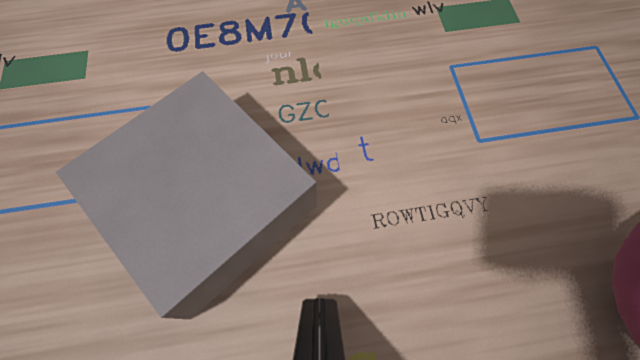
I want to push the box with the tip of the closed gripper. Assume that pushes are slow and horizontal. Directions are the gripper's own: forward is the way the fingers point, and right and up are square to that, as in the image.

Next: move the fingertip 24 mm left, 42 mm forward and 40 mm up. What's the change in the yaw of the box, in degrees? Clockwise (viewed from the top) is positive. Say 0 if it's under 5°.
-32

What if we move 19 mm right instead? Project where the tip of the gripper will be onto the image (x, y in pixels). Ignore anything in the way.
(371, 303)

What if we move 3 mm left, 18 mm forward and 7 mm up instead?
(312, 258)

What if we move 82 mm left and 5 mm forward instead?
(109, 293)
